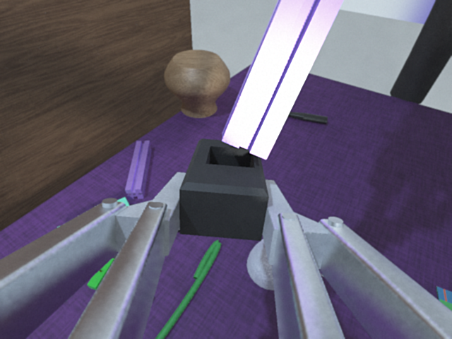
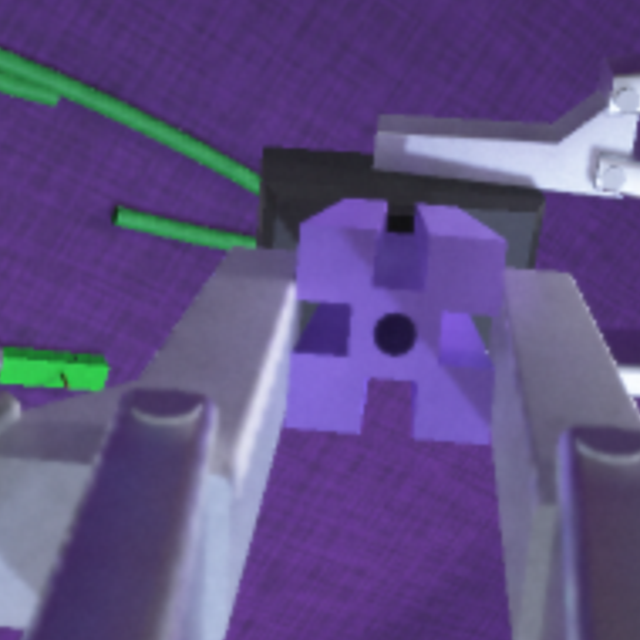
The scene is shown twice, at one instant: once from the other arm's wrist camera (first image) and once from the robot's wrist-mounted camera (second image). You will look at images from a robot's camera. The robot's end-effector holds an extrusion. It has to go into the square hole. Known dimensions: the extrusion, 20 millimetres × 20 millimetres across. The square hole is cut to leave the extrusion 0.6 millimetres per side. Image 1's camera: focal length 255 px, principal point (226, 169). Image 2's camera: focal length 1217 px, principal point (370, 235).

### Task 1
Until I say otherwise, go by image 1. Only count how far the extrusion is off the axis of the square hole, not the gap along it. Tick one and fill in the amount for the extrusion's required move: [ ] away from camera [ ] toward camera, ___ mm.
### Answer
Away from camera, 1 mm
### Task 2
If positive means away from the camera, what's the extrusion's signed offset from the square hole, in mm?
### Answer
-1 mm
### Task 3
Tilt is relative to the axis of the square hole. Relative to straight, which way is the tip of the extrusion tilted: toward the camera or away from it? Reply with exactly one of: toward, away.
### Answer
toward
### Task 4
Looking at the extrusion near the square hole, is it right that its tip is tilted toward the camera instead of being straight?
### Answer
Yes
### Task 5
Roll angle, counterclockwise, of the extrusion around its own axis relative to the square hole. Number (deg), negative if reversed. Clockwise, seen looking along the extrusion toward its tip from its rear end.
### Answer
0.4
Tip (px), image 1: (242, 145)
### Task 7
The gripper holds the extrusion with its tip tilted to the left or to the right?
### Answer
The tip is tilted to the left.
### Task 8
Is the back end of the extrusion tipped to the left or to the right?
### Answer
right
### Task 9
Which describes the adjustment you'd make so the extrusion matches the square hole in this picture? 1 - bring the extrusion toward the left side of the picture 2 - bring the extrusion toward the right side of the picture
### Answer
1
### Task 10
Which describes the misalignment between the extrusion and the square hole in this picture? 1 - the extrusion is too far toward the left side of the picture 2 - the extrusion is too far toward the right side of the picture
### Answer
2
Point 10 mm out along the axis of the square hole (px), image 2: (388, 289)
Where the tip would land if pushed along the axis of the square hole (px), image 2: (392, 244)
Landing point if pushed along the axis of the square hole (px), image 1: (241, 158)
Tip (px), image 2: (397, 257)
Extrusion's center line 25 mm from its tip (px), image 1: (266, 91)
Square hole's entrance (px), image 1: (230, 156)
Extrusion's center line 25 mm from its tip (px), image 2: (396, 269)
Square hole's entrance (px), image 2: (382, 267)
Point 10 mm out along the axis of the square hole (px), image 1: (232, 135)
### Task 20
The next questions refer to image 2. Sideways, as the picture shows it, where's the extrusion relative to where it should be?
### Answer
Too far right
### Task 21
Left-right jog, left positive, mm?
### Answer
3 mm
